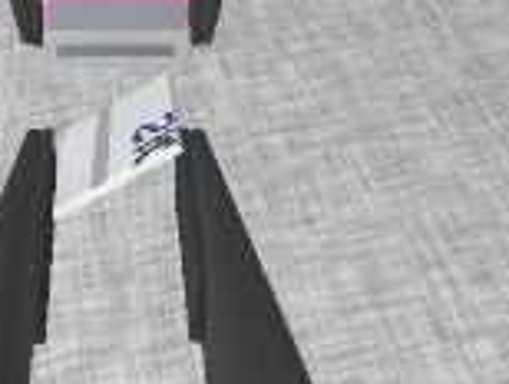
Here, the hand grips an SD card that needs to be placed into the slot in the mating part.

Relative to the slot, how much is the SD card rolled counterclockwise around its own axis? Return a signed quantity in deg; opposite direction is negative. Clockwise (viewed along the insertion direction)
30.6
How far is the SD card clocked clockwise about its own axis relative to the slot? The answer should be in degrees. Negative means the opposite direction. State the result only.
-30.6
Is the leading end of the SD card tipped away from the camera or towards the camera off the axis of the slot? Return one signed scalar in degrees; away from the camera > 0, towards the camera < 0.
15.2
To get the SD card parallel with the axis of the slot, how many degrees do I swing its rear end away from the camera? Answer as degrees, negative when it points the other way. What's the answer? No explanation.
15.2
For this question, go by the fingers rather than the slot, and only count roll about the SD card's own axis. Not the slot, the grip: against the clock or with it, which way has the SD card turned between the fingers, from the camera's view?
against
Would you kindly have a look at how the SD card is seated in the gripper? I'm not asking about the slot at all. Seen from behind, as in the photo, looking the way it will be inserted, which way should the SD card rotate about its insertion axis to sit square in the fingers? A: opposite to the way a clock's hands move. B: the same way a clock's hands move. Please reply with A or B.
B
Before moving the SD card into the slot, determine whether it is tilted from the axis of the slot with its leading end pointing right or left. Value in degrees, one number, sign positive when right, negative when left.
1.0
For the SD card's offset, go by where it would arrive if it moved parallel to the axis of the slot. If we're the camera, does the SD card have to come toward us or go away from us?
toward us
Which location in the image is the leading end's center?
x=118, y=105
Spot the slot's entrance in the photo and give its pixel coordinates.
x=116, y=51
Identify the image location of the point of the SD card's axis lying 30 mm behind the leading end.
x=116, y=176
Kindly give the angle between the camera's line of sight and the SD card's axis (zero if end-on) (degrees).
22.2 degrees
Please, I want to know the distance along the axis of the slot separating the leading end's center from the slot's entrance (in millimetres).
11.7 mm
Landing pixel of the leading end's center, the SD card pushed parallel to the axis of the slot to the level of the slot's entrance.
x=118, y=71
